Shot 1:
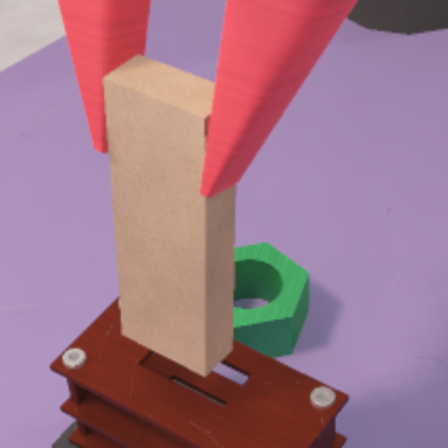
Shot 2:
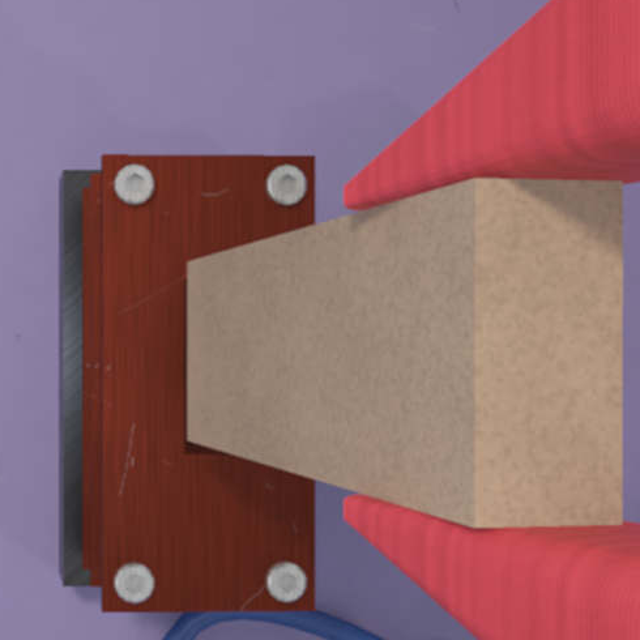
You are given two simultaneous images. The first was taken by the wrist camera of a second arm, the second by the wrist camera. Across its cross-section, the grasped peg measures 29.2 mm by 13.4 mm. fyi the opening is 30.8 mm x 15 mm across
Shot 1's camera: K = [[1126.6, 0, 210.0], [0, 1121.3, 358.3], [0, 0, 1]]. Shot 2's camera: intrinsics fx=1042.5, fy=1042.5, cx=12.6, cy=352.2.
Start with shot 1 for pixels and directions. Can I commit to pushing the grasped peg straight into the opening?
No. Tilt the grasped peg's rear end 4° left and 4° closer to the camera, pivoting on its tip. Move the grasped peg 4.1 mm right. Then push it straight in.
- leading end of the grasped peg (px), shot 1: (177, 341)
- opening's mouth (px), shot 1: (194, 368)
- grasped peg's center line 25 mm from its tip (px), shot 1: (175, 275)
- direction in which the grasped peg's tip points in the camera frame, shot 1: [0.00, 0.71, 0.71]
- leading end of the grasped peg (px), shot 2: (227, 351)
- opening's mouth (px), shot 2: (226, 366)
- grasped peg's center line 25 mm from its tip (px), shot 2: (284, 351)
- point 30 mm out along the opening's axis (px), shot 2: (273, 369)
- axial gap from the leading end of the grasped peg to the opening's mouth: 13.2 mm
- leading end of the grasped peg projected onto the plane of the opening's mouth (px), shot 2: (209, 351)
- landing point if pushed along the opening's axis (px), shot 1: (180, 371)
